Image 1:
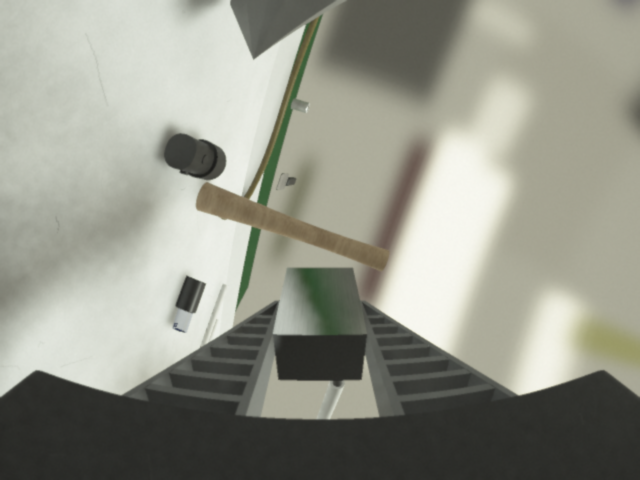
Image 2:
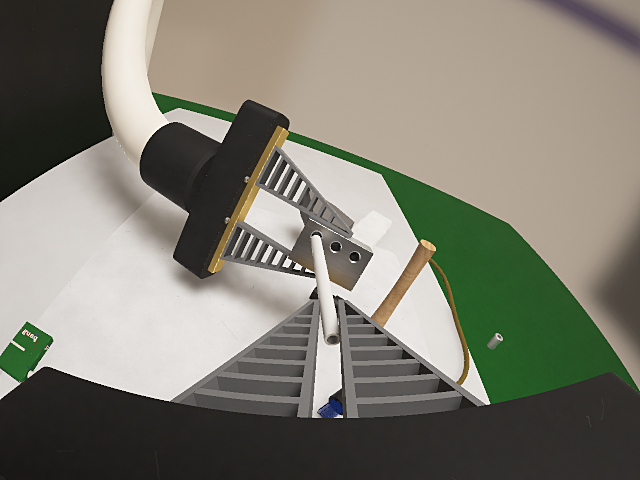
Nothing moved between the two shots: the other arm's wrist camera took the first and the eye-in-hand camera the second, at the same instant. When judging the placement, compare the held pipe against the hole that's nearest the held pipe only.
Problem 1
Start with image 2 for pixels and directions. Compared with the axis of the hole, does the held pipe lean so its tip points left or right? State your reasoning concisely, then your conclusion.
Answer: Tip at (315, 239)
50 mm back along its center line: (322, 281)
If it were straight, that would be at (311, 259)
The difference has a component of 11.5 px right
At about 2.09 px/mm, that's 11.5 / 2.09 = 5.5 mm
Its tail end leans asin(5.5 / 50) = 6° that way, so its tip points left
Answer: Left
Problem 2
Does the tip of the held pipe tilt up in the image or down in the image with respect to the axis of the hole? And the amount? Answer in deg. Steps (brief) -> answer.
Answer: Tip at (315, 239)
50 mm back along its center line: (322, 281)
If it were straight, that would be at (311, 259)
The difference has a component of 22.5 px down in the image
At about 2.0 px/mm, that's 22.5 / 2.0 = 11.2 mm
Its tail end leans asin(11.2 / 50) = 13° that way, so its tip points up in the image
Answer: Up, 13°
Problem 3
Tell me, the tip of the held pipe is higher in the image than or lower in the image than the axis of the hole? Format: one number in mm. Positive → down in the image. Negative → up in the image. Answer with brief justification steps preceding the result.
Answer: Tip at (315, 239), hole at (316, 236)
Gap along the axis ≈ 12.3 mm
Pushed straight in, it lands at (316, 236)
Its miss has a component of 0.2 px up in the image
Scale that way ≈ 1.47 px/mm
Offset = 0.2 / 1.47 = 0.1 mm
Answer: -0.1
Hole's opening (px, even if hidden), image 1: (338, 362)
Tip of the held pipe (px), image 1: (337, 382)
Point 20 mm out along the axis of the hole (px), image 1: (336, 393)
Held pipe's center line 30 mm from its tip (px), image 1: (326, 411)
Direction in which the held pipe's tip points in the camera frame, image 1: [0.15, -0.83, -0.54]
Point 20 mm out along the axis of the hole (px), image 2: (315, 242)
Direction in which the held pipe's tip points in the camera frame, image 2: [-0.08, -0.40, 0.91]
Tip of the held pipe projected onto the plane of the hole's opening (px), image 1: (338, 362)
